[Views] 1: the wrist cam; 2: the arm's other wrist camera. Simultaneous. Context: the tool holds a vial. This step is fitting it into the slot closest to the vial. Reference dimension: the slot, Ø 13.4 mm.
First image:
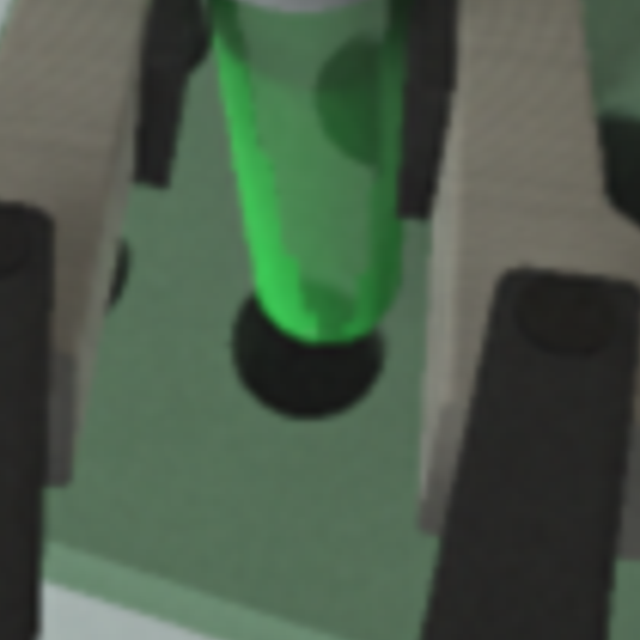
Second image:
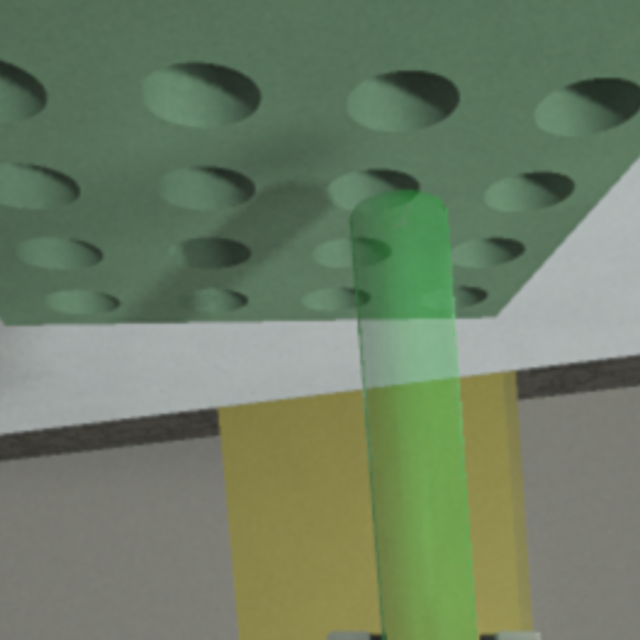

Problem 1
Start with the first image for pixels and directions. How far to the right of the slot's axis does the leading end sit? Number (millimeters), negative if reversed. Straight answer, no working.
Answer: 1.9
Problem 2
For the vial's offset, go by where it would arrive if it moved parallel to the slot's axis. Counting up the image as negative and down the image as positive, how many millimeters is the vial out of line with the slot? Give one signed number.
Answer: -3.2 mm
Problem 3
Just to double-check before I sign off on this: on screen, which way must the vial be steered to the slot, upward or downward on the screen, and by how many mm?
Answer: Downward, 3.2 mm
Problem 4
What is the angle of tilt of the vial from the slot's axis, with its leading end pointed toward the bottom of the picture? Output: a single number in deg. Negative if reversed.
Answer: 1
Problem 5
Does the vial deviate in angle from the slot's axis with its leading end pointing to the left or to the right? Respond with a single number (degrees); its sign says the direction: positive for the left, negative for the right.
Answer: 0
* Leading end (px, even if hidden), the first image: (328,272)
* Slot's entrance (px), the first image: (308,342)
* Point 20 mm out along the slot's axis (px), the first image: (301,280)
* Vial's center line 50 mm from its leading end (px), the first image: (313,42)
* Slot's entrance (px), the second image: (403,102)
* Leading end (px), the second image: (397,209)
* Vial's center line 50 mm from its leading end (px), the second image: (427,617)
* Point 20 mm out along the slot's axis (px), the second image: (416,276)
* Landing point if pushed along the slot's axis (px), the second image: (391,119)
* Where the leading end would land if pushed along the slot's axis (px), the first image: (331,305)
